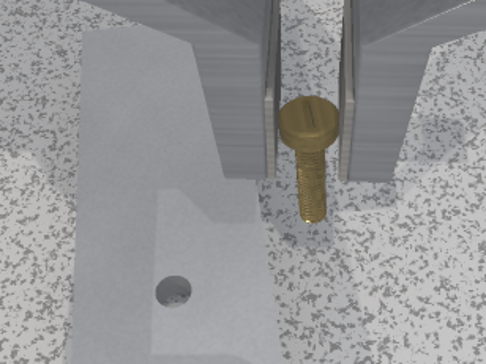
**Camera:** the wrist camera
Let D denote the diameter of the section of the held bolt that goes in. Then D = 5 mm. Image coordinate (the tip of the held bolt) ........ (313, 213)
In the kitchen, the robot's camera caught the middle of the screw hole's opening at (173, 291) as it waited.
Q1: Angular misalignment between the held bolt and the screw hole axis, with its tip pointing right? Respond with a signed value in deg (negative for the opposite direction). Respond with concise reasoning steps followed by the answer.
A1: Tip at (313, 213)
20 mm back along its center line: (309, 132)
If it were straight, that would be at (315, 142)
The difference has a component of 4.8 px left
At about 6.31 px/mm, that's 4.8 / 6.31 = 0.8 mm
Its back end leans asin(0.8 / 20) = 2° that way, so its tip points right
Answer: 2
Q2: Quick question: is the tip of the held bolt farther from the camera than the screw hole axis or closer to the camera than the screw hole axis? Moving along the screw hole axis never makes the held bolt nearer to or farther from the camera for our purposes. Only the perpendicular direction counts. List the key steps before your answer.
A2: Tip at (313, 213), screw hole at (173, 291)
Gap along the axis ≈ 1.4 mm
Pushed straight in, it lands at (312, 217)
Its miss has a component of 58.0 px farther from the camera
Scale that way ≈ 4.91 px/mm
Offset = 58.0 / 4.91 = 11.8 mm
Answer: farther
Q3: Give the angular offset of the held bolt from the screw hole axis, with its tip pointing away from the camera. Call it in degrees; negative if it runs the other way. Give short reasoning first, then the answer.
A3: If it were straight, the held bolt would be seen about 34° from end-on
It's seen about 40° from end-on
Its back end leans 40 - 34 = 6° farther from the camera, so its tip points closer to the camera
Answer: -6
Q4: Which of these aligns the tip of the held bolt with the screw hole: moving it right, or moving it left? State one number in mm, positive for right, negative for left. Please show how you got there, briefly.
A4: Tip at (313, 213), screw hole at (173, 291)
Gap along the axis ≈ 1.4 mm
Pushed straight in, it lands at (312, 217)
Its miss has a component of 146.1 px right
Scale that way ≈ 5.72 px/mm
Offset = 146.1 / 5.72 = 25.5 mm
Answer: -25.5
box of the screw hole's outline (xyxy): [155, 275, 191, 307]
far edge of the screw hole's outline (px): (172, 275)
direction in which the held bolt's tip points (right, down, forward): [0.07, 0.67, 0.74]
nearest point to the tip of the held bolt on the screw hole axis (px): (172, 287)
